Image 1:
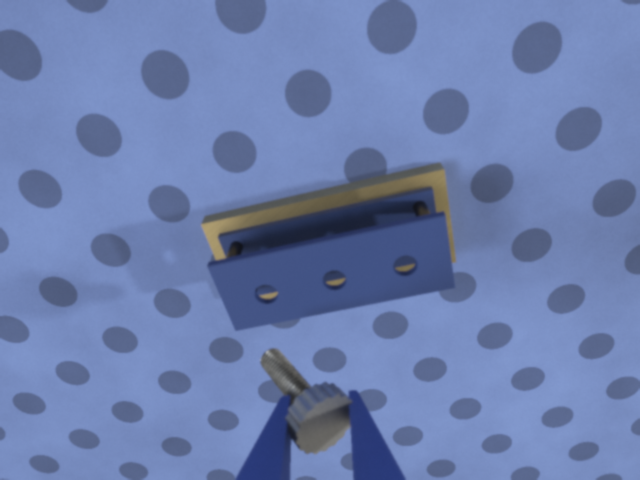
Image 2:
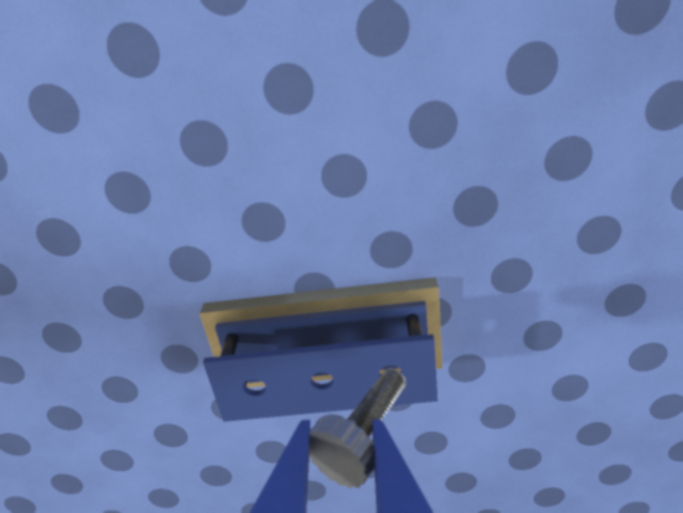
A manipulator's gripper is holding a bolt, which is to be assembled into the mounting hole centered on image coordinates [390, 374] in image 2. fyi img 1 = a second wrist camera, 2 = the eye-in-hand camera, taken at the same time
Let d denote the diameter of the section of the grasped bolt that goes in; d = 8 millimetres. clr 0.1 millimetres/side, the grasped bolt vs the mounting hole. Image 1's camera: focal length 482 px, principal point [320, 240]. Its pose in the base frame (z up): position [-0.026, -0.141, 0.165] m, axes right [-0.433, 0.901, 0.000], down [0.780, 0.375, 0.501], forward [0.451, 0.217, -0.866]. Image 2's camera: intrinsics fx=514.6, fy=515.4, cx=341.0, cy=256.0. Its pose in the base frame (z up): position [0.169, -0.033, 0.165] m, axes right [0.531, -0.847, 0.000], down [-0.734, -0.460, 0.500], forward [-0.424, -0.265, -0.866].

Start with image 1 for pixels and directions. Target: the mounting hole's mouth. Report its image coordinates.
[266, 294]
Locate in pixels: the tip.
[270, 357]
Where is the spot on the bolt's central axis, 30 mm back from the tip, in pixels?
[317, 415]
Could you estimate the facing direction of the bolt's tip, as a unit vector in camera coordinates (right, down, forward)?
[-0.53, -0.35, 0.78]
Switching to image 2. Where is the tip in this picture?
[395, 378]
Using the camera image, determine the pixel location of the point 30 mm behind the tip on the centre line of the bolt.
[343, 447]
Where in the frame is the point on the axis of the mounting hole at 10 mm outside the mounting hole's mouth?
[393, 395]
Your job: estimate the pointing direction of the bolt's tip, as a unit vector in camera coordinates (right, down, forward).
[0.53, -0.45, 0.72]
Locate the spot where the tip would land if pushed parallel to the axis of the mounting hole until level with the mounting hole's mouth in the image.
[390, 343]
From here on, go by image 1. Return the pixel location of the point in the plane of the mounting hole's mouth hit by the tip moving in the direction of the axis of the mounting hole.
[274, 325]
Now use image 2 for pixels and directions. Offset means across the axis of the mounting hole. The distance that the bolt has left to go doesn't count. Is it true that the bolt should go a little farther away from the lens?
Yes
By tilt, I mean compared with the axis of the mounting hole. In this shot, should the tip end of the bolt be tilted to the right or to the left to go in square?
It should be tilted to the left.
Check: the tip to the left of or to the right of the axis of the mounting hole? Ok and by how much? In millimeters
right, 1.3 mm
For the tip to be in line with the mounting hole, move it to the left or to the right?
left
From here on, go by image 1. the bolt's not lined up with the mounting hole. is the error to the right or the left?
to the right
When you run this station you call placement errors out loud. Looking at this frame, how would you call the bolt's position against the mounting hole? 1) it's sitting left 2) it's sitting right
2
